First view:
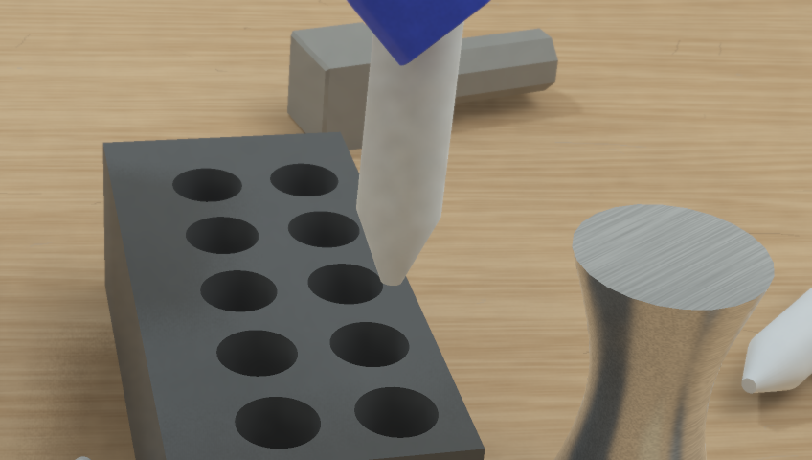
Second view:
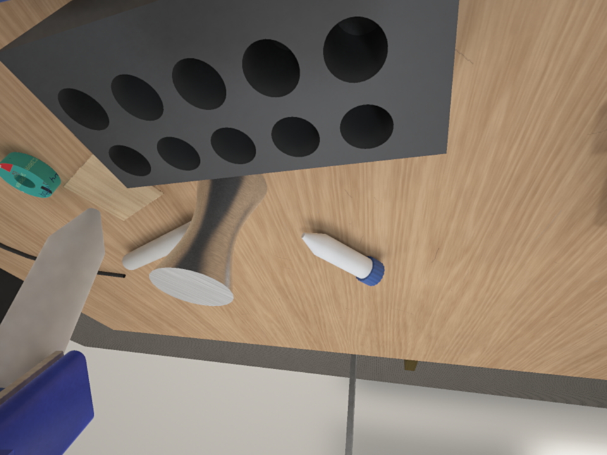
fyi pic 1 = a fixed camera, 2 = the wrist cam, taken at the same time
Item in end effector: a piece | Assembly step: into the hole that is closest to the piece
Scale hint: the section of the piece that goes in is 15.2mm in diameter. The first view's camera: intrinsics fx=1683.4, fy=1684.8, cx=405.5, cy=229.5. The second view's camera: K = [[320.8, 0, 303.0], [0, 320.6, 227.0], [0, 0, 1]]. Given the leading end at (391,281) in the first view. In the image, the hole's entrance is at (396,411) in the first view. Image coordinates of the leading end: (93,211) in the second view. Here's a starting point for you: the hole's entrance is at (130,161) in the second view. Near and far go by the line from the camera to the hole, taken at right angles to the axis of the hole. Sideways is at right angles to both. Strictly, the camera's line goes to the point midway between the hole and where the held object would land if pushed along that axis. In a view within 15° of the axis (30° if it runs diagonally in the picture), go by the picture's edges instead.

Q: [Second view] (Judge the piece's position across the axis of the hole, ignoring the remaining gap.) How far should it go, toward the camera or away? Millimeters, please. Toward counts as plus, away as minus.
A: -4 mm

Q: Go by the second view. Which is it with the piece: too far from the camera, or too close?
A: Too close to the camera, 4 mm.

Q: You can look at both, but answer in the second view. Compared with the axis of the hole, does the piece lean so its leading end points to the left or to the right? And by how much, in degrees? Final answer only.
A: left, 7°
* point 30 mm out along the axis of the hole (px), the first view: (408,276)
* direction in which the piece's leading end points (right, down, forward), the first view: [-0.10, 0.92, 0.37]
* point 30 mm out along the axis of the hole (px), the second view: (88,222)
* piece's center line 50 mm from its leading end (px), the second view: (15,376)
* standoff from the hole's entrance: 27 mm
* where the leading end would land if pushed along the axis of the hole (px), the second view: (131,155)
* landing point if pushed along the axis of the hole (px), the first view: (380,403)
